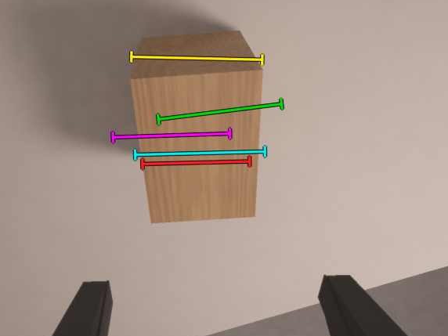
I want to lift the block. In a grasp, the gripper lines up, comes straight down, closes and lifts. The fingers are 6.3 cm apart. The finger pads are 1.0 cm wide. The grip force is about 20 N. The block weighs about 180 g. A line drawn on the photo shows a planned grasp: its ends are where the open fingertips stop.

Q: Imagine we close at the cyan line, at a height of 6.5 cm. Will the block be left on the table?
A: No.
